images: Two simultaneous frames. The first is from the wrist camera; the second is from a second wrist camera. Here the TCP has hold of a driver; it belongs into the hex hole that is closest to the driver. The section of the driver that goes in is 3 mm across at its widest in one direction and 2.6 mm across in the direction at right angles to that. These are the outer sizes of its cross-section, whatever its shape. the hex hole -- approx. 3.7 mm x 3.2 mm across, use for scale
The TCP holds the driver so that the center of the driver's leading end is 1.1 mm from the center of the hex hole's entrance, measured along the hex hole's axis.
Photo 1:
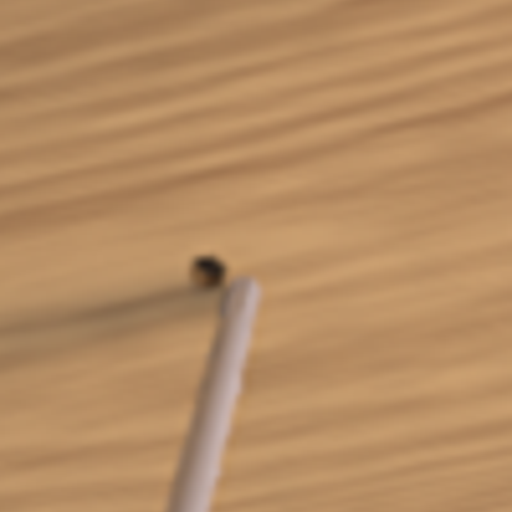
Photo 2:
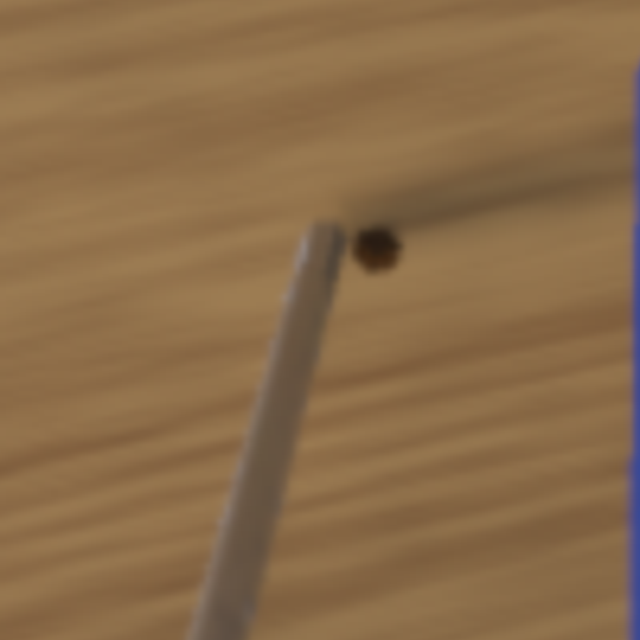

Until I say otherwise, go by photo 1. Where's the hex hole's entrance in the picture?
[207, 272]

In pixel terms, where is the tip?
[243, 290]

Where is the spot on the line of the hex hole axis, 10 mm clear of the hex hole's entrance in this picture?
[195, 311]

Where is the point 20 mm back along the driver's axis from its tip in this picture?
[222, 372]

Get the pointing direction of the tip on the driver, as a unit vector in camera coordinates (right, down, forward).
[-0.09, -0.38, 0.92]

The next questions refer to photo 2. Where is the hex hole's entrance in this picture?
[376, 250]

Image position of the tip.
[326, 237]

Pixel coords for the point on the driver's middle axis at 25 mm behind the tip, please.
[289, 375]

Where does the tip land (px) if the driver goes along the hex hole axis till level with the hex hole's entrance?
[327, 232]

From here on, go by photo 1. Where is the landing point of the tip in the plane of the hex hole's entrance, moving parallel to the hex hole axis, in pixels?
[244, 286]

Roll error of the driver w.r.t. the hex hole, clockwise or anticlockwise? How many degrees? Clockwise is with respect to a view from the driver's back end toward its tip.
Can't tell exactly from this view: somewhere between 47° clockwise and 10° clockwise. A closer look or another angle would help.

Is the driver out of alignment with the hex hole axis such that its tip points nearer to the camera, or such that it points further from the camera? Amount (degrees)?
0°
